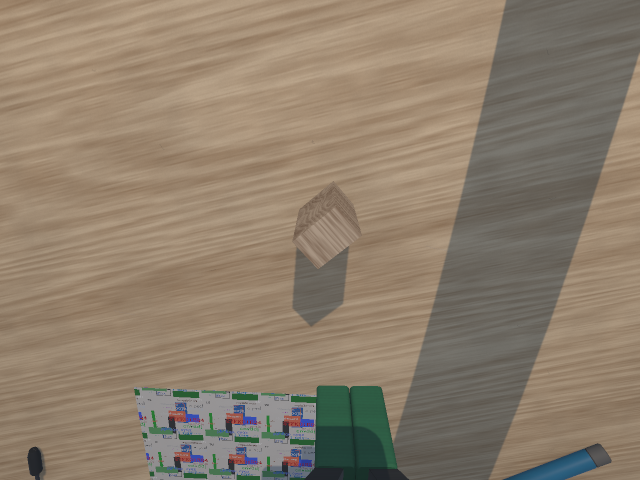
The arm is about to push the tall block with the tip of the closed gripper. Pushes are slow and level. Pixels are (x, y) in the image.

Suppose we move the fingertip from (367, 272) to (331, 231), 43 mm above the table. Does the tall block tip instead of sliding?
Yes
